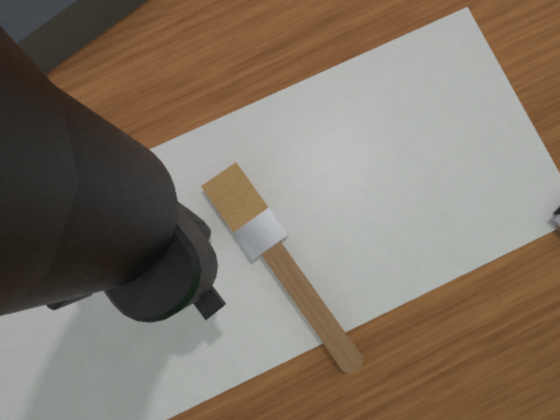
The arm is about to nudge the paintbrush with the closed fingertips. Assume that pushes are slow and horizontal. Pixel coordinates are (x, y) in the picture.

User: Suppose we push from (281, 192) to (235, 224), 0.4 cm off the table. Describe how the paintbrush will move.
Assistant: It slides, and turns counterclockwise by about 20° (seen from above).

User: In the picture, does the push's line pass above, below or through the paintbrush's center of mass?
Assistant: Above it

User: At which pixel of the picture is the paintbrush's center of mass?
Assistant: (276, 254)
